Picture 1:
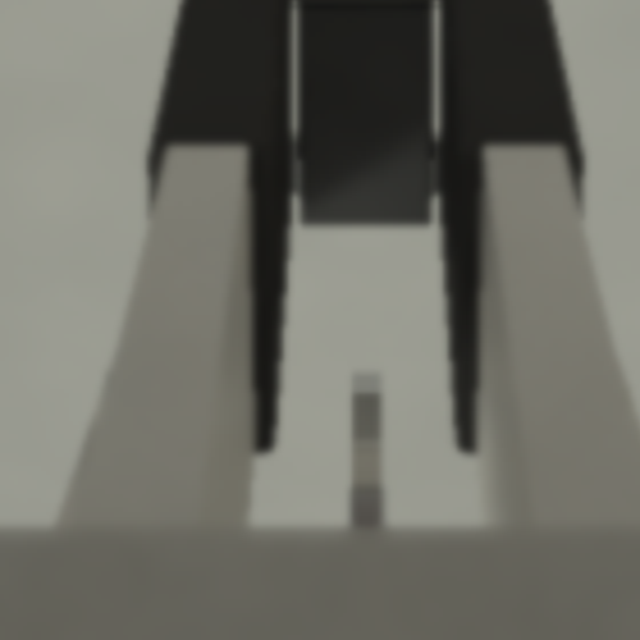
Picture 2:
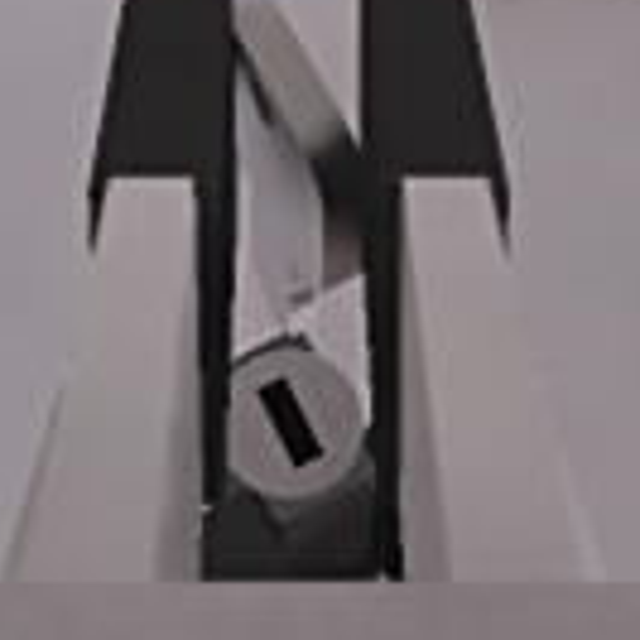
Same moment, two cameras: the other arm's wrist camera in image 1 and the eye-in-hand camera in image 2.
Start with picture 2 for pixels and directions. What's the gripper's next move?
It's lined up and straight, so guide it straight in.
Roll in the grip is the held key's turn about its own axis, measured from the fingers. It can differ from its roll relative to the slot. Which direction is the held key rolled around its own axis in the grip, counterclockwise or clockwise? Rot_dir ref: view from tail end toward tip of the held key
Counterclockwise
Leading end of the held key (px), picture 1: x=366, y=382
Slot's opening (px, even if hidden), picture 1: x=365, y=165
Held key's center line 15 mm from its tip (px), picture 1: x=367, y=517
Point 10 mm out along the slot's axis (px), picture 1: x=365, y=266
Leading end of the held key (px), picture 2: x=287, y=309
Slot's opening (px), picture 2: x=289, y=421
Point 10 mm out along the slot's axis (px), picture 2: x=289, y=374
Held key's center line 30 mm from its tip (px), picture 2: x=283, y=120
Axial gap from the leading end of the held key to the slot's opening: 22.3 mm
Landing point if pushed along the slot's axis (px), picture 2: x=288, y=420
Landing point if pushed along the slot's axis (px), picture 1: x=366, y=163
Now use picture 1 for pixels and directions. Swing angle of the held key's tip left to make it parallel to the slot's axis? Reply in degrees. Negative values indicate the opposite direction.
0
